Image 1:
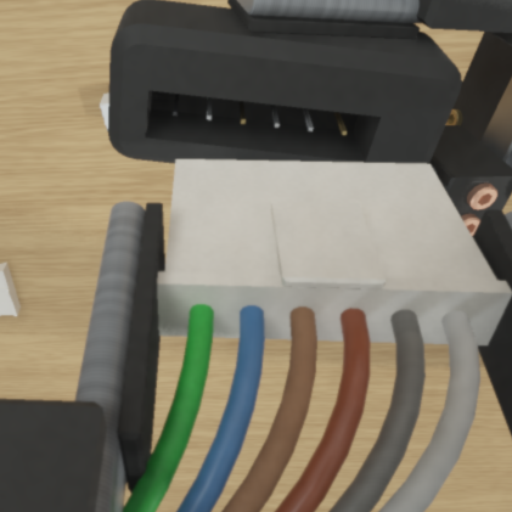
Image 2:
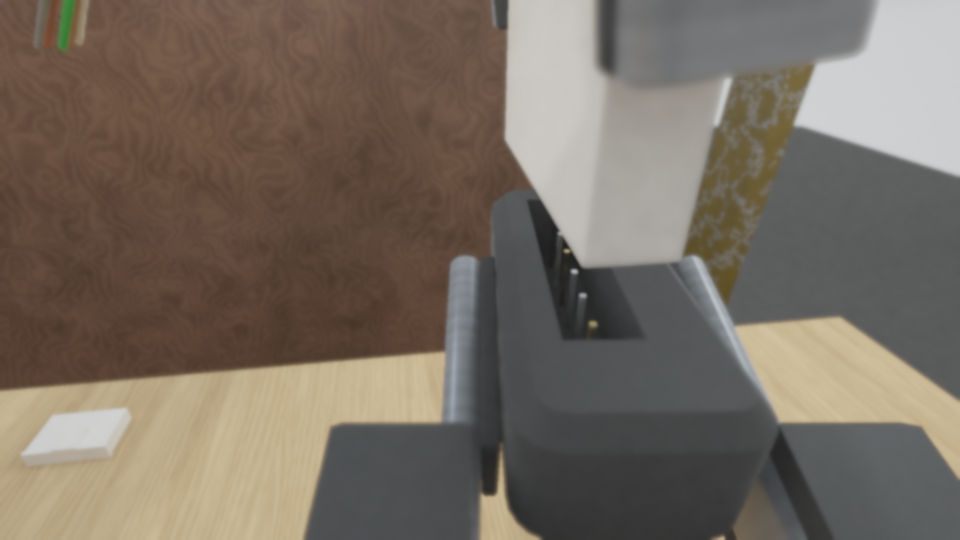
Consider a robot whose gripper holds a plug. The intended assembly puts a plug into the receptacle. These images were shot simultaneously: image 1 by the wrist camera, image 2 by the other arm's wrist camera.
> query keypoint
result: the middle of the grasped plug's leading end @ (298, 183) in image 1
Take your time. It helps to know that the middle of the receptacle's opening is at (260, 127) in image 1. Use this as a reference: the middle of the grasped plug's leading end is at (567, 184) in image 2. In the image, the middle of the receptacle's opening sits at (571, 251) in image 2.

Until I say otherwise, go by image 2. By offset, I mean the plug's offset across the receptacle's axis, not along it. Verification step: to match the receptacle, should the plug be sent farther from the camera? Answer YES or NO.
YES
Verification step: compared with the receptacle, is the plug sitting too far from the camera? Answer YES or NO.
NO
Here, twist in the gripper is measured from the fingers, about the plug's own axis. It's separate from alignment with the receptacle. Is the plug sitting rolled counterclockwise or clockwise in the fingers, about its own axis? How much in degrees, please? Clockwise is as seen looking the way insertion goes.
0 degrees
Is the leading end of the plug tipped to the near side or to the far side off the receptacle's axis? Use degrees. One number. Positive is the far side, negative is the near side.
0
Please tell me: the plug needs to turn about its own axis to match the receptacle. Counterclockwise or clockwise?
clockwise
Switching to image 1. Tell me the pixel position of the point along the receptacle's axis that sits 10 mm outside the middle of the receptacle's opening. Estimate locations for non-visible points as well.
(265, 157)
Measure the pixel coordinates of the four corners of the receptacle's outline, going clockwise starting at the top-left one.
(148, 90), (381, 116), (365, 162), (145, 137)
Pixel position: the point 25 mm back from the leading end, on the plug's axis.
(322, 294)
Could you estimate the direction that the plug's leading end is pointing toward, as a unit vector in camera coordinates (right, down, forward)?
[0.04, -0.60, 0.80]
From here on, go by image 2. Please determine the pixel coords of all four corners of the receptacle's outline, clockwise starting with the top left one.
(526, 199), (577, 199), (646, 339), (562, 340)
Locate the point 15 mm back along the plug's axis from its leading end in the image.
(580, 46)
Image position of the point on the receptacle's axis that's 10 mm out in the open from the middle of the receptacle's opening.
(578, 185)
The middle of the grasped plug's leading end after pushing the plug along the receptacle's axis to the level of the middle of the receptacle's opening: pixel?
(558, 272)
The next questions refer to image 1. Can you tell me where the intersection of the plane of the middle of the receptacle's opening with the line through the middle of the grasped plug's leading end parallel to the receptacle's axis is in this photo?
(290, 144)
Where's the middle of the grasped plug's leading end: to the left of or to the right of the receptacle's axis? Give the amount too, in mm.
right, 4.4 mm
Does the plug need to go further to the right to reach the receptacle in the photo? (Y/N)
N
